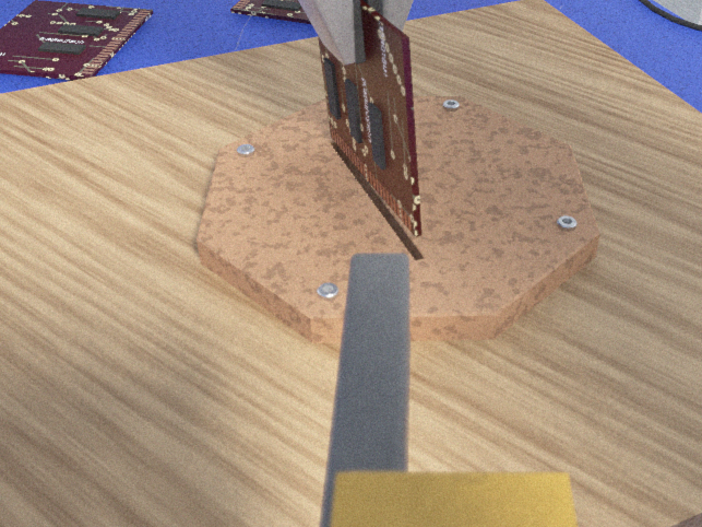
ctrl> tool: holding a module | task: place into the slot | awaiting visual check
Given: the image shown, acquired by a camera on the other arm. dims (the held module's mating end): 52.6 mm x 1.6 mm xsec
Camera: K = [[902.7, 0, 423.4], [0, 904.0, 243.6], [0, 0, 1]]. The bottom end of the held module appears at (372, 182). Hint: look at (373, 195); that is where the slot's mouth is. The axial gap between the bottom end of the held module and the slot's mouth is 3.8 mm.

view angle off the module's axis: 59 degrees
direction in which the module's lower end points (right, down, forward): [0.05, 0.82, 0.57]
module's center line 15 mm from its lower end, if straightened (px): (371, 127)
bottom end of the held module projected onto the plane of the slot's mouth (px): (372, 195)

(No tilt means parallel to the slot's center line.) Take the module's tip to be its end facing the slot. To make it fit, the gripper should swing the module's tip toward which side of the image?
Left

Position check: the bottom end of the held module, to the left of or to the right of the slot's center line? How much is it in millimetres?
0 mm

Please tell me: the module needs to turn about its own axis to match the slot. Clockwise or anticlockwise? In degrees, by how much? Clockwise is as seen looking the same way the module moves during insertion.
0 degrees

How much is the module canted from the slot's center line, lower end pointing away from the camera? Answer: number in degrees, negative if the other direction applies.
-3

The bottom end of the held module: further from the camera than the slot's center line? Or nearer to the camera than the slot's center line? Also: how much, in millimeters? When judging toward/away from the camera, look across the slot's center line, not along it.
0 mm
